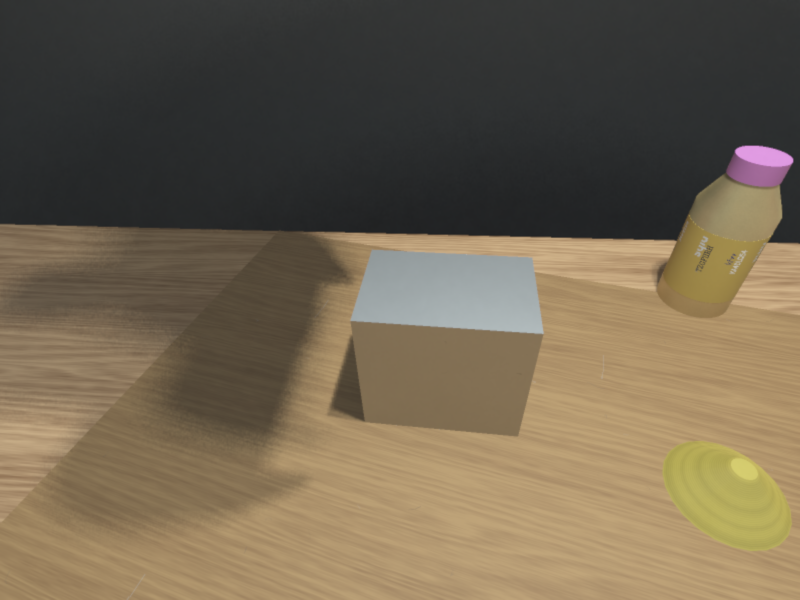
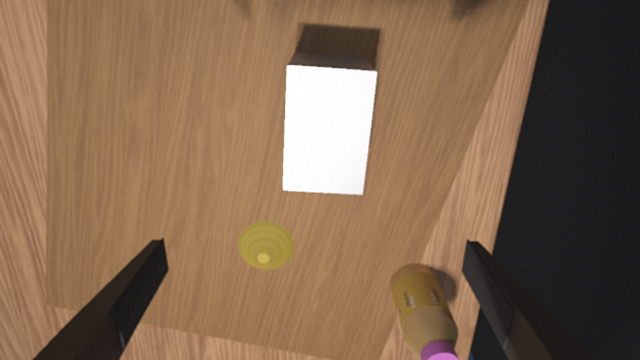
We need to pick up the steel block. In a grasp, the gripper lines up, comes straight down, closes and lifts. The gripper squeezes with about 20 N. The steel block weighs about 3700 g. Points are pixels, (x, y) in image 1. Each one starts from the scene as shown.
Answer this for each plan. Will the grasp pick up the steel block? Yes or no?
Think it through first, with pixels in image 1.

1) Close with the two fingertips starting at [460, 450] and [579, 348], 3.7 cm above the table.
Way in: clear.
The fingers overlap it by 4.9 cm from their tips.
They meet a corner or a slope.
That's too steep for friction to hold.
Answer: No

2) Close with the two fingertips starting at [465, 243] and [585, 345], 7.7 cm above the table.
Way in: clear.
The fingers overlap it by 0.9 cm from their tips.
They meet a corner or a slope.
That's too steep for friction to hold.
Answer: No
